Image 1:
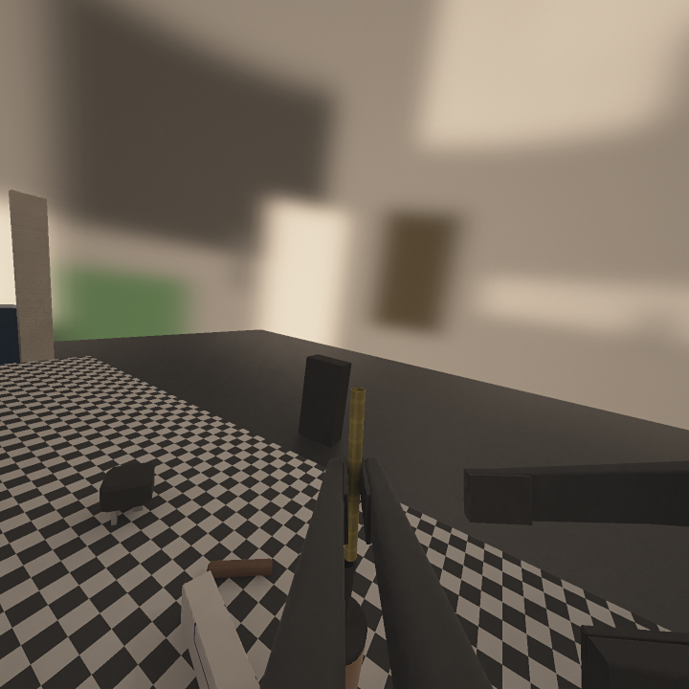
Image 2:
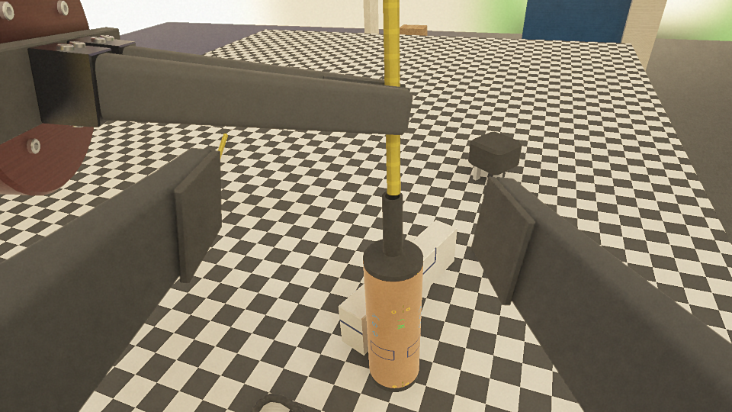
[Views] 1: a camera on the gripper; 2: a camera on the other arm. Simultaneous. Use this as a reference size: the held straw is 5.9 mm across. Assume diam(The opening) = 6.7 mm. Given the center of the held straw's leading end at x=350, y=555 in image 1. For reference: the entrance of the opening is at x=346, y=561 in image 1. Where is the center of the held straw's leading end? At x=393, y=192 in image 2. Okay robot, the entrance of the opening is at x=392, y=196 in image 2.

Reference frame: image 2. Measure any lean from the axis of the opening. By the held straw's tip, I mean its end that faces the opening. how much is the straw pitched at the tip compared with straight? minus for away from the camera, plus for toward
+5°

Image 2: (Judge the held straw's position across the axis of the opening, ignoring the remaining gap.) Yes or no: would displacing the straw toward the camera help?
No

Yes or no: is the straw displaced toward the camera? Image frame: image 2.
Yes
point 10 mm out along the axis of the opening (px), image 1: x=349, y=542
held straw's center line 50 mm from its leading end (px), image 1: x=355, y=453
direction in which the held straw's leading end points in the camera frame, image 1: [-0.04, 0.99, 0.16]
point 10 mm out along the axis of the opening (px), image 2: x=392, y=176
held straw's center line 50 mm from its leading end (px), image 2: x=392, y=74
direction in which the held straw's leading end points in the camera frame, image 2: [0.04, 0.88, 0.47]
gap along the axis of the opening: 0.27 cm
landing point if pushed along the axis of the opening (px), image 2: x=393, y=197
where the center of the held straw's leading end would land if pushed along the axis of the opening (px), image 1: x=349, y=560
